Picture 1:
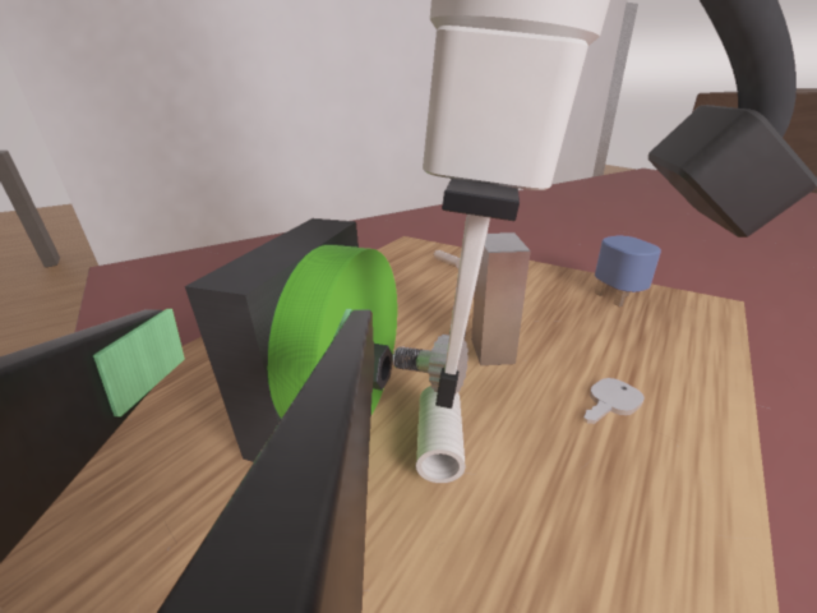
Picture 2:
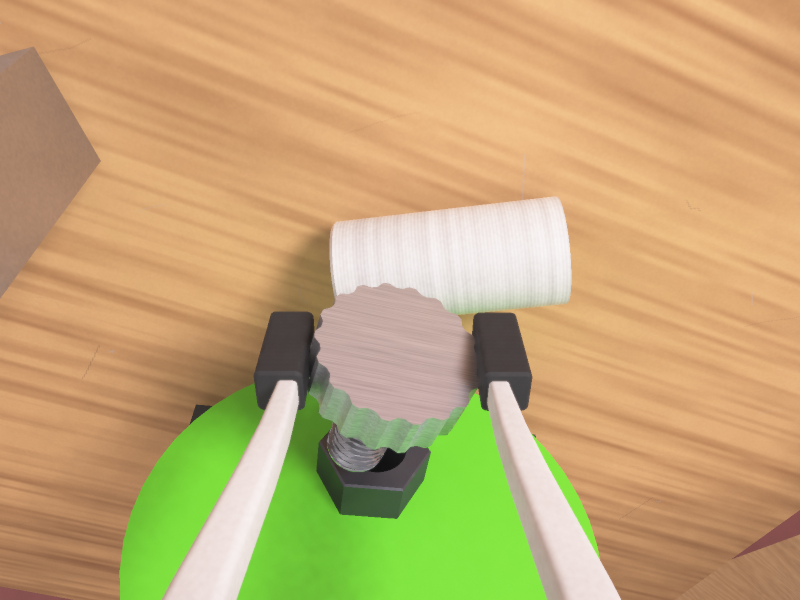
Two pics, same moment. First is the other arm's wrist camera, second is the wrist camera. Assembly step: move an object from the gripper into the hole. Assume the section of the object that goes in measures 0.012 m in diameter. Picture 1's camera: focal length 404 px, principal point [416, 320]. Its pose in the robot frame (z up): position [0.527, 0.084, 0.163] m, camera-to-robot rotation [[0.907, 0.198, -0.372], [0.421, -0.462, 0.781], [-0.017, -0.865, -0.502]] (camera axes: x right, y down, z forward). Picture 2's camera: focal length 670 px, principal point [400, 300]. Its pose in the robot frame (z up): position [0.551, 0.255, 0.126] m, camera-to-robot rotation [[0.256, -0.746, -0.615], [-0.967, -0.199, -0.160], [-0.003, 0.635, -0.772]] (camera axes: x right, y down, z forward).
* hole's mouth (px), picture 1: [385, 368]
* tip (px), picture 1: [397, 357]
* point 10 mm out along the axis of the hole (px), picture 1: [403, 371]
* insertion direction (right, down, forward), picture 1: [-0.95, -0.14, 0.27]
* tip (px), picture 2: [354, 446]
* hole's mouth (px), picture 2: [375, 446]
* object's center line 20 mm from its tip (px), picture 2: [379, 392]
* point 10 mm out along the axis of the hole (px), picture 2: [380, 415]
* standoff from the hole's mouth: 5.3 mm
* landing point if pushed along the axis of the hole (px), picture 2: [352, 462]
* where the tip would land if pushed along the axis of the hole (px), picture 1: [388, 355]

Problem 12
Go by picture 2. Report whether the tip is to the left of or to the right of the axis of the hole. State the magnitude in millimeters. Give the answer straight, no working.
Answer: 4.2 mm left

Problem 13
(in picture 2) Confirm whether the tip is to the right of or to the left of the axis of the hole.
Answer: left

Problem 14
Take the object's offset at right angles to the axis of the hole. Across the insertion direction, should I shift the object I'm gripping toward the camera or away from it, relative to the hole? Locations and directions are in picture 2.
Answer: I should shift it away from the camera.

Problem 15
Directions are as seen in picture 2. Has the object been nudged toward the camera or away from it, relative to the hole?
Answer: Toward it

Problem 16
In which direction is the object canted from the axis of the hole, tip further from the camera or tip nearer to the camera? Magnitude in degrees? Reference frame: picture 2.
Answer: 8° further

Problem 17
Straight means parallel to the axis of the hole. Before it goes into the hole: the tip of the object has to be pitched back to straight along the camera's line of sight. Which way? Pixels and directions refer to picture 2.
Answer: Toward the lens

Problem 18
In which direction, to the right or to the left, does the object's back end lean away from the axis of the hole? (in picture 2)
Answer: right

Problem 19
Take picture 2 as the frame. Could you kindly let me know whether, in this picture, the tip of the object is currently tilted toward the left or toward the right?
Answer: The tip is tilted toward the left.
